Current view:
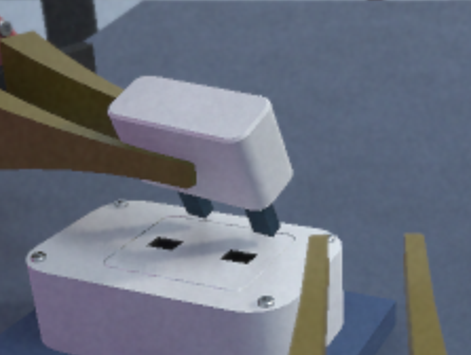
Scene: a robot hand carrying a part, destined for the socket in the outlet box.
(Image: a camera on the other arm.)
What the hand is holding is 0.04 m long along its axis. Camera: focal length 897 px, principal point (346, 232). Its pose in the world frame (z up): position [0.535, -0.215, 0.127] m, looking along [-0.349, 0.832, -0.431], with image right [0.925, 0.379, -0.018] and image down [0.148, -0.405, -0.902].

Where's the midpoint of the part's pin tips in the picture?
(233, 221)
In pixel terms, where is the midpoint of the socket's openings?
(201, 250)
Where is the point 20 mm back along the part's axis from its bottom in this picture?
(211, 166)
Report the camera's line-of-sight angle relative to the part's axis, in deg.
48.2°
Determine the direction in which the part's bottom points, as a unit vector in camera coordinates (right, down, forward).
[0.19, 0.68, 0.70]
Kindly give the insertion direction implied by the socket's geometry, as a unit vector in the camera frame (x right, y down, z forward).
[0.02, 0.90, 0.43]
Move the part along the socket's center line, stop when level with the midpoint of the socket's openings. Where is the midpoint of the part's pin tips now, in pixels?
(234, 232)
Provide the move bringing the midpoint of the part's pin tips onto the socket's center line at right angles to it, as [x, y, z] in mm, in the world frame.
[-2.8, -12.6, 0.0]
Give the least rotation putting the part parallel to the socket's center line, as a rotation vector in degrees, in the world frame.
[-23, 2, 0]
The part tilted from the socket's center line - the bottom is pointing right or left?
right
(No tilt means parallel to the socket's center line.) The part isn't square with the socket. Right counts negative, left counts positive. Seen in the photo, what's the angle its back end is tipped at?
13.4°
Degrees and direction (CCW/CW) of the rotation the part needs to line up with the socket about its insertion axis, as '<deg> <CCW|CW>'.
8.4 CCW
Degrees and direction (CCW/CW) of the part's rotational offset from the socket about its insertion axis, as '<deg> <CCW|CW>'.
8.4 CW
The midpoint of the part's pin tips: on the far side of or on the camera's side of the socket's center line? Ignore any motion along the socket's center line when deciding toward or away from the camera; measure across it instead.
far side
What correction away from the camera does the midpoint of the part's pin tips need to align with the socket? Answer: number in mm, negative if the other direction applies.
-9.2
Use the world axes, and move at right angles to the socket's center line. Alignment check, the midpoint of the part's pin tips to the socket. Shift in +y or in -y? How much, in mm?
-y, 12.6 mm
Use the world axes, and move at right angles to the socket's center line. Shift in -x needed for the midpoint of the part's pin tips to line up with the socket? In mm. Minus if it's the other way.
2.8
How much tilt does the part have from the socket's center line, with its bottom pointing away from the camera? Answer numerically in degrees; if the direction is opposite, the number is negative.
18.4
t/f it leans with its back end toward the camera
true
